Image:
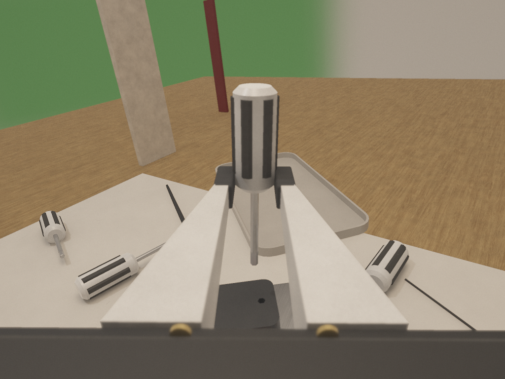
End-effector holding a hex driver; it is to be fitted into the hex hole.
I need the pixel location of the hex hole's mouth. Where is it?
(261, 300)

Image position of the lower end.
(254, 263)

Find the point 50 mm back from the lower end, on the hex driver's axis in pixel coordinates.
(254, 193)

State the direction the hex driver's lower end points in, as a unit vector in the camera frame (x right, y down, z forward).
[0.00, 0.90, 0.43]

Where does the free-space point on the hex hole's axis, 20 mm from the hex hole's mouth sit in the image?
(258, 276)

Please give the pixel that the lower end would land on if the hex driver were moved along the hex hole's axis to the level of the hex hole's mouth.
(257, 293)

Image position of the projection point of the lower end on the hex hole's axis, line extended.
(258, 271)

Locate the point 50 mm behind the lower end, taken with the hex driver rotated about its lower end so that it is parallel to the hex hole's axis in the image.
(245, 193)

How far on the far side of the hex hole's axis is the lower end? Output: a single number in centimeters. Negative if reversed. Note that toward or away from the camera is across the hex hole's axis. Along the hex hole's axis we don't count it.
0.73

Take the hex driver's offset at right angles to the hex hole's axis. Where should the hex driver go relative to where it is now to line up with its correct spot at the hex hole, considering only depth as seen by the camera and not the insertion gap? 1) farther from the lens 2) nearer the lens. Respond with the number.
2

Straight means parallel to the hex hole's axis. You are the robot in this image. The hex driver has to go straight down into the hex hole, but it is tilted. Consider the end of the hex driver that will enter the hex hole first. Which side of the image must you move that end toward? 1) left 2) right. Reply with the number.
2

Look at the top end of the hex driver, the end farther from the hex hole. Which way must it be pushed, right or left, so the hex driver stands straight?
Left

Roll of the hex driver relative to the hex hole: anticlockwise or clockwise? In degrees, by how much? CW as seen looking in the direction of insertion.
Unclear from this view: somewhere between 13° clockwise and 29° anticlockwise. A closer look or another angle would help.
